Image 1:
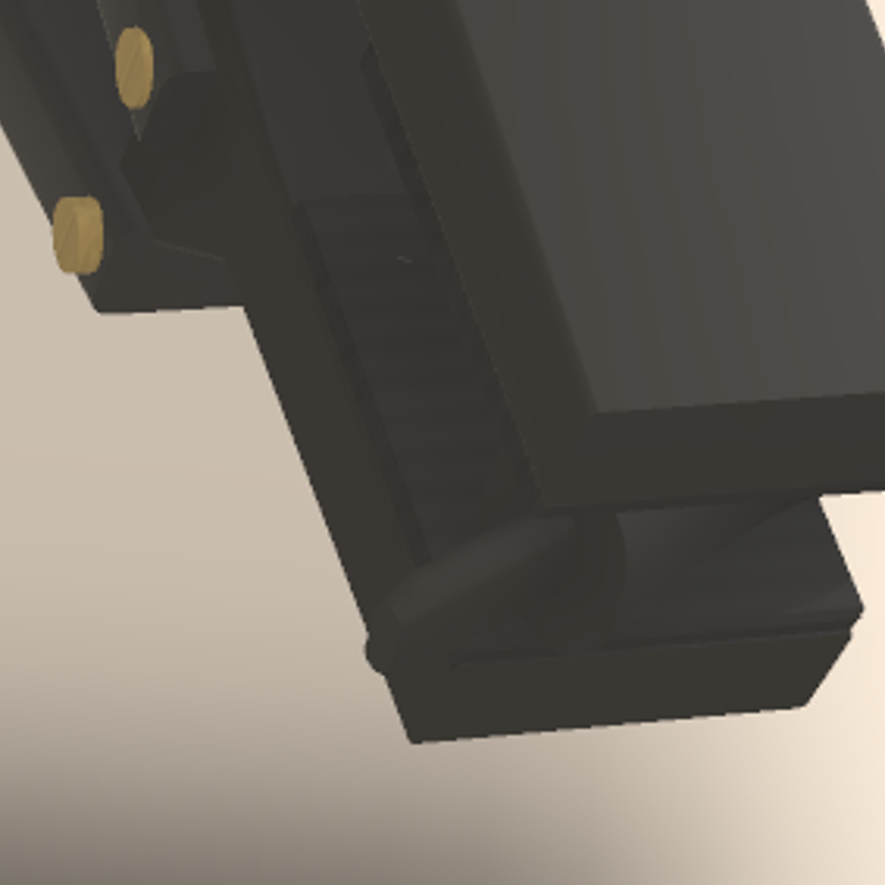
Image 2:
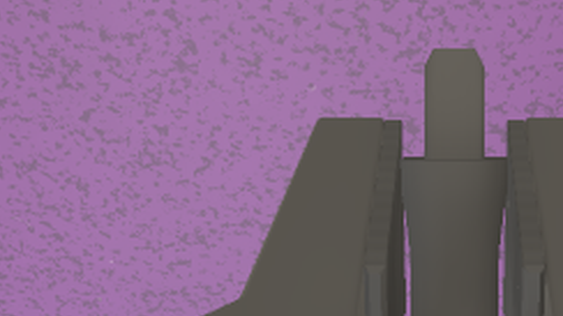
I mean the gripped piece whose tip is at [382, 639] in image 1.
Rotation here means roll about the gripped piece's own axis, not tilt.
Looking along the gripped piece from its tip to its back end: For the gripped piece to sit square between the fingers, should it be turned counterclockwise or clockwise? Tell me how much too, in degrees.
Clockwise, 9.9°
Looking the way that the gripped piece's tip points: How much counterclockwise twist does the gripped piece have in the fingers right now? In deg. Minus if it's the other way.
-9.9
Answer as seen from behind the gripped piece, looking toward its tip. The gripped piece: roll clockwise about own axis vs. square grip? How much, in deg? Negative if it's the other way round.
9.9
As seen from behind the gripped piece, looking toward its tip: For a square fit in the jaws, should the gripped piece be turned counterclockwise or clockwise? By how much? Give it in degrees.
Counterclockwise, 9.9°
